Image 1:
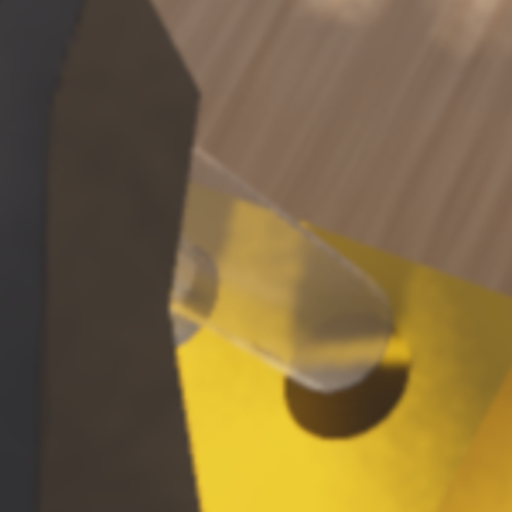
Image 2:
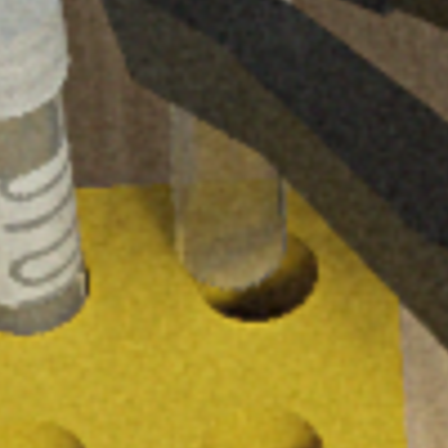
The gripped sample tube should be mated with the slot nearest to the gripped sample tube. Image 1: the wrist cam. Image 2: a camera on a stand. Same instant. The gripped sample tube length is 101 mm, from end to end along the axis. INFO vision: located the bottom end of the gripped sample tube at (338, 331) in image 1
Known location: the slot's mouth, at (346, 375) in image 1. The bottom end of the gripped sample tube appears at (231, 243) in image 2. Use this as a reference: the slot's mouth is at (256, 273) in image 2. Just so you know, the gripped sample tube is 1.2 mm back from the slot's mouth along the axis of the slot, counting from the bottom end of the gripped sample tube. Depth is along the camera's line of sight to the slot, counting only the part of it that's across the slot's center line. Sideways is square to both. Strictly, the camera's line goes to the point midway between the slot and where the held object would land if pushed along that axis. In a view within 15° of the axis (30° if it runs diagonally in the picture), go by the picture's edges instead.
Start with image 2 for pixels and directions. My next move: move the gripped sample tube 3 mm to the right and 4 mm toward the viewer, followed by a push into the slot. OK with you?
Not yet. Tilt the gripped sample tube's top 2° to the left and 9° away from the viewer, pivoting on its lower end. Then make that move, and guide it straight in.
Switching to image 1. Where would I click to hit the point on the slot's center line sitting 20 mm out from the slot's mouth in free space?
(270, 294)
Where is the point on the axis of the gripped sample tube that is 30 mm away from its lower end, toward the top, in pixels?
(208, 245)
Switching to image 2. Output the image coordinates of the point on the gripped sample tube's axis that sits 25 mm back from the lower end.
(230, 143)
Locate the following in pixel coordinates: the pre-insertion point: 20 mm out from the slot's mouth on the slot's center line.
(248, 173)
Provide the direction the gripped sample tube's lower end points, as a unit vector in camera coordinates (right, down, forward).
[-0.10, 0.54, 0.84]
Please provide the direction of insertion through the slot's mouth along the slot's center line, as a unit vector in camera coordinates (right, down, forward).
[-0.03, 0.66, 0.75]
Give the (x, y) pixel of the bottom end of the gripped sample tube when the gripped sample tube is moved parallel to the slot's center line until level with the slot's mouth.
(231, 249)
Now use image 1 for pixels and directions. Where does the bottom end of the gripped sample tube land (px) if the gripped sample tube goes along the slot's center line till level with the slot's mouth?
(342, 335)
